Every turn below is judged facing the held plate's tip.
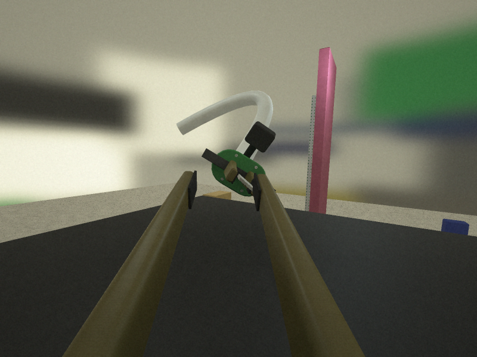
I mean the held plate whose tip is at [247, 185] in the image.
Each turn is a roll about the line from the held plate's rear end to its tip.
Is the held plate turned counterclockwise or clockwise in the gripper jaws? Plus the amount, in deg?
11° clockwise
